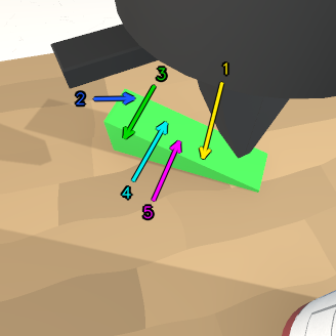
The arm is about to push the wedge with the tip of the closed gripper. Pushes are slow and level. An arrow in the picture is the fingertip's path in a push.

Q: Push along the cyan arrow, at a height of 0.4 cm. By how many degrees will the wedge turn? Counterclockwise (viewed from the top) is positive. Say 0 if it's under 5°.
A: -43
